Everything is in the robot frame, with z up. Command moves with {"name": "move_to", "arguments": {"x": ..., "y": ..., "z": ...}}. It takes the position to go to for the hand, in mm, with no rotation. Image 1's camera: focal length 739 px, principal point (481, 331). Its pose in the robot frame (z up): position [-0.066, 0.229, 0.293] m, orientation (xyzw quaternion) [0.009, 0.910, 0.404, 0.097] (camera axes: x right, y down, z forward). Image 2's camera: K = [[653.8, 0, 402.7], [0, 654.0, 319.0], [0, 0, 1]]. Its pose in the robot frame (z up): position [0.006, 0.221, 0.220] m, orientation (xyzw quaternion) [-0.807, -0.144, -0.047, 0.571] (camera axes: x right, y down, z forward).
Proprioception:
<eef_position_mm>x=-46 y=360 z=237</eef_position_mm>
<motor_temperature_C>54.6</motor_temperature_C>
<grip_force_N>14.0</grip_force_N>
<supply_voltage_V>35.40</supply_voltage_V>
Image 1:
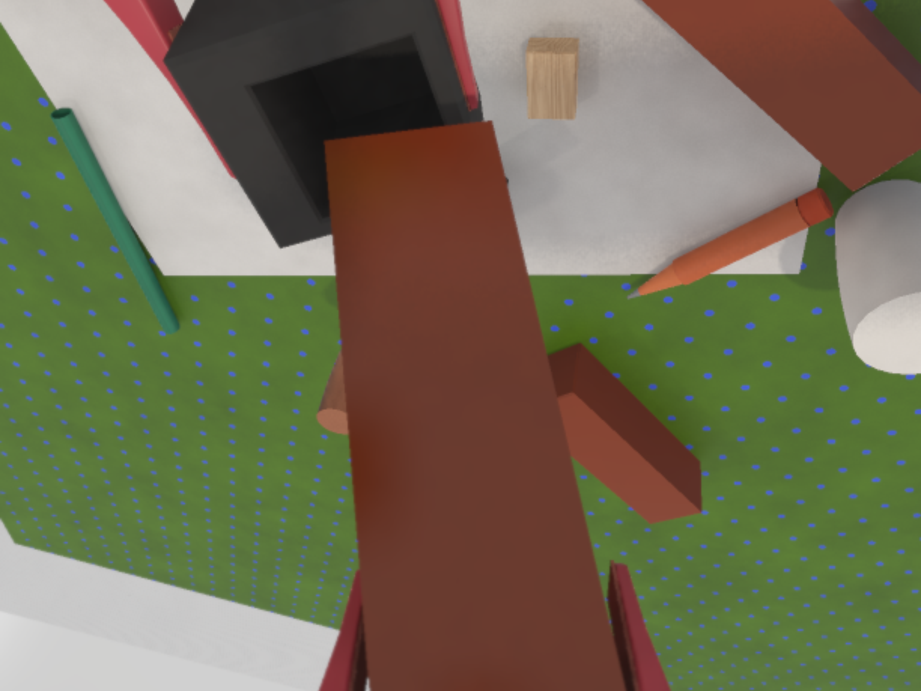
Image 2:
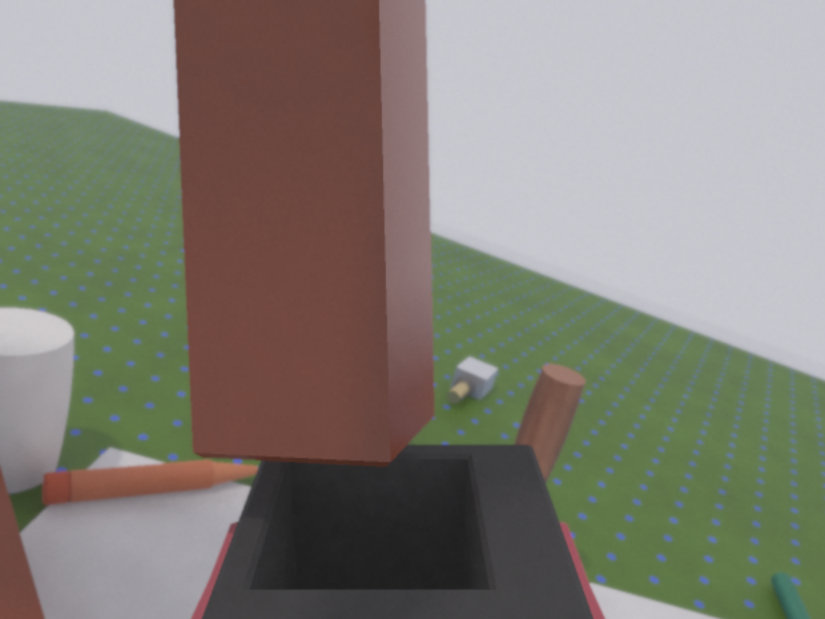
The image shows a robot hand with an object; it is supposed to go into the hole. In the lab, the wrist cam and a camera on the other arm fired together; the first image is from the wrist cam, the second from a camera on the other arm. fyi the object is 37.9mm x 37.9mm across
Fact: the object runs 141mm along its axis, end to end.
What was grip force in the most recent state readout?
14.0 N
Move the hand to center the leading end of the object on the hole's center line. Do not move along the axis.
{"name": "move_to", "arguments": {"x": -34, "y": 352, "z": 240}}
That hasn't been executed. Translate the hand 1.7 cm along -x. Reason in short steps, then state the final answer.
Now at x=-46 y=360 z=237
Move by x=-17 y=0 z=0
x: -46 - 17 = -63
y: 360 + 0 = 360
z: 237 + 0 = 237
So: {"name": "move_to", "arguments": {"x": -63, "y": 360, "z": 237}}
